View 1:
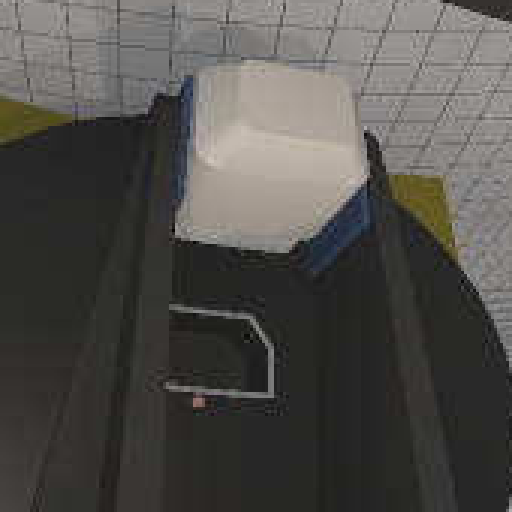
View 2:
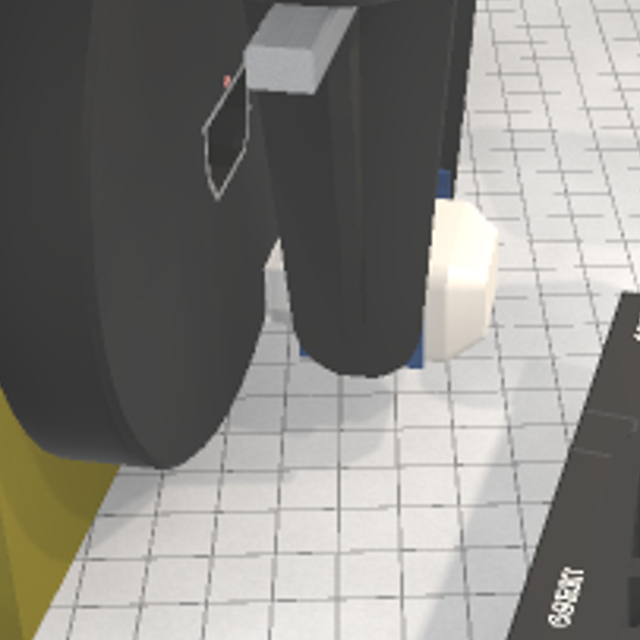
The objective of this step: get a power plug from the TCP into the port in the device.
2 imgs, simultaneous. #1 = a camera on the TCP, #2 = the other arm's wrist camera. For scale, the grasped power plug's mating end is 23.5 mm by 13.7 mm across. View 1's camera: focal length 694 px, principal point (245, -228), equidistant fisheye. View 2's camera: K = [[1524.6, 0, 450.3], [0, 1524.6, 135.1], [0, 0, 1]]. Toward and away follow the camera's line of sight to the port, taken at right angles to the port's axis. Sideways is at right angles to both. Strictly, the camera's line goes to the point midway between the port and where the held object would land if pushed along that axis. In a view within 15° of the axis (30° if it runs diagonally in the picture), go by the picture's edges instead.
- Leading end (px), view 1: (223, 213)
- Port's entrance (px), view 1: (200, 350)
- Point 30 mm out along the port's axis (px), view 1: (256, 298)
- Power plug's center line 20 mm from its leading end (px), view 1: (259, 161)
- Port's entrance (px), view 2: (229, 133)
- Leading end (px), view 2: (282, 264)
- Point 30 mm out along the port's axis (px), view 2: (402, 147)
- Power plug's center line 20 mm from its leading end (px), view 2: (393, 274)
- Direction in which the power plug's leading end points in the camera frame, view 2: [-0.99, -0.08, 0.12]
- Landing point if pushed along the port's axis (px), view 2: (235, 259)
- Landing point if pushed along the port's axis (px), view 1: (211, 231)

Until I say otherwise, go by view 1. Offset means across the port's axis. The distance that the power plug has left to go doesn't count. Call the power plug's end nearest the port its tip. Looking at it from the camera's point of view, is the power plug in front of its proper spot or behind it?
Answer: behind

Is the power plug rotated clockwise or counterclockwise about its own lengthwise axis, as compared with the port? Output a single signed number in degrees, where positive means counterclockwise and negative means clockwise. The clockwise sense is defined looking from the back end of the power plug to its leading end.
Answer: 0.0
